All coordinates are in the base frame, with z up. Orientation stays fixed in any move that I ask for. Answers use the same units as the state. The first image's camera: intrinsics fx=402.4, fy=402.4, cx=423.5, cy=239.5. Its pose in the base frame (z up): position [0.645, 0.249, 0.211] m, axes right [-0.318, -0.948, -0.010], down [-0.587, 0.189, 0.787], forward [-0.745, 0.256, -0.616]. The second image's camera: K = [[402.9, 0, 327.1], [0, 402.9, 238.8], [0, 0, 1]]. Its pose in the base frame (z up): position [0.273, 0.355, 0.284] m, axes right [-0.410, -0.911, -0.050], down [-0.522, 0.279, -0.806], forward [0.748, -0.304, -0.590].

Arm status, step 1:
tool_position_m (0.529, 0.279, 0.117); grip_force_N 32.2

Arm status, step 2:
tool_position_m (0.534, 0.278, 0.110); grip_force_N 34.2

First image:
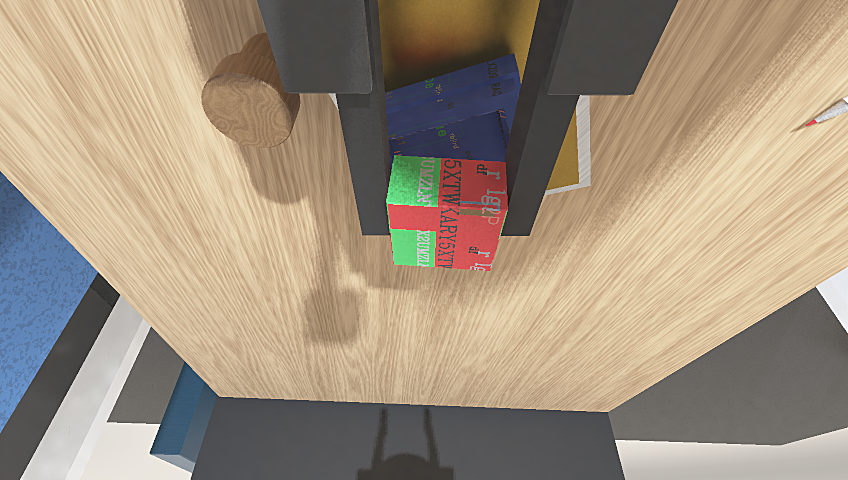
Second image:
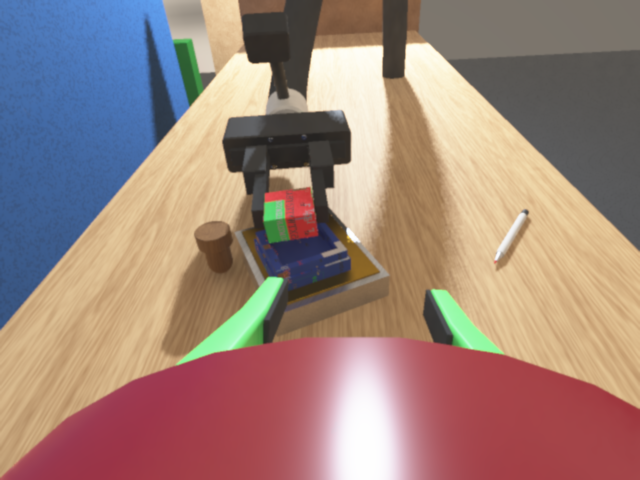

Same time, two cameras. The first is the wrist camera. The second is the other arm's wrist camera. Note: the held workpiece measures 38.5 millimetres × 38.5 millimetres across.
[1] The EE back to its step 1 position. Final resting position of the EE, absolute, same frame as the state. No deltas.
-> (0.529, 0.279, 0.117)
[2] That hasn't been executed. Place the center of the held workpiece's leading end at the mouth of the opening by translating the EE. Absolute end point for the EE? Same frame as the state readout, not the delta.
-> (0.530, 0.275, 0.095)
